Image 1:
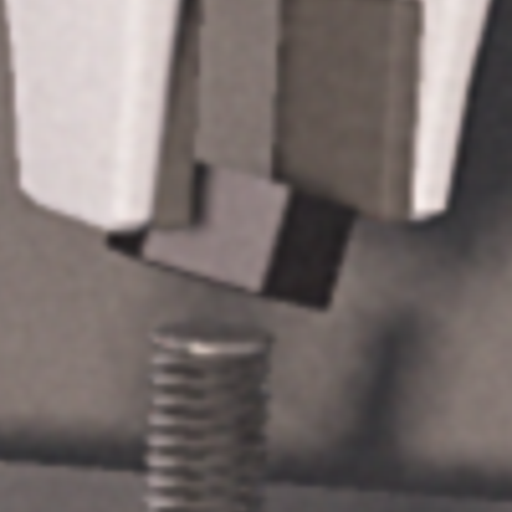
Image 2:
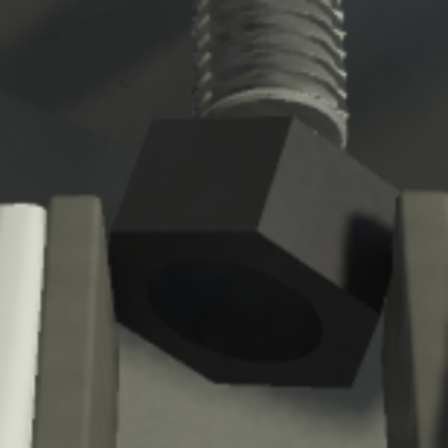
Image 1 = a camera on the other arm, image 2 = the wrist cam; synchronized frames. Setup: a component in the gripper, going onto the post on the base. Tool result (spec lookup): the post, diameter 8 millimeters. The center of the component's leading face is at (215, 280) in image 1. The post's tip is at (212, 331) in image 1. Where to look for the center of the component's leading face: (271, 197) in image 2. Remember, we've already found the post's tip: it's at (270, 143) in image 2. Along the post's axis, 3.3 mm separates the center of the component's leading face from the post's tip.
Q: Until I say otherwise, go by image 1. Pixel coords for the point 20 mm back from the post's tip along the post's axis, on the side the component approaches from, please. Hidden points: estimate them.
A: (228, 14)

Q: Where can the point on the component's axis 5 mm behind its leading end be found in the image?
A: (237, 203)

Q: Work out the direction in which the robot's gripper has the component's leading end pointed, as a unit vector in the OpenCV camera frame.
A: [-0.28, 0.96, -0.07]

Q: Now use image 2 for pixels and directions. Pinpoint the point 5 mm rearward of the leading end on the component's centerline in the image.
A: (244, 281)

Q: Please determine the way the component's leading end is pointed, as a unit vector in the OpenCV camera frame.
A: [0.26, -0.77, 0.58]

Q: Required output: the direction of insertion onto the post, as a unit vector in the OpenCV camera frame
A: [-0.01, -0.80, 0.60]

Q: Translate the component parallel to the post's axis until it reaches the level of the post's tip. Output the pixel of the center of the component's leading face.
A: (270, 143)

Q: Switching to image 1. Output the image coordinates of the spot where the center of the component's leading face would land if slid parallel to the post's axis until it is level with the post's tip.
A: (212, 331)

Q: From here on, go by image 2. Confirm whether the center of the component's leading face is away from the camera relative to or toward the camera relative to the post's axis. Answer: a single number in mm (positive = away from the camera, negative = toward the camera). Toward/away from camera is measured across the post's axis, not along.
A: 0.0

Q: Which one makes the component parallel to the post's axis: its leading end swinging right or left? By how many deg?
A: 15.6 deg left

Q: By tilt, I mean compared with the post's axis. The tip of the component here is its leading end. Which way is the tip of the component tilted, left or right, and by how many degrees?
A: Right, 15.6 degrees

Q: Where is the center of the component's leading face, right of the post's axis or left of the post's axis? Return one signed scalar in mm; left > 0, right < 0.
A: 0.0

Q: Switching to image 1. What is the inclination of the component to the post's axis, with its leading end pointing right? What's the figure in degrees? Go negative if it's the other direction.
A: -13.7

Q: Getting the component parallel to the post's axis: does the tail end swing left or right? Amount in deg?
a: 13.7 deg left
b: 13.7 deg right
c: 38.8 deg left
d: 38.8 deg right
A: a
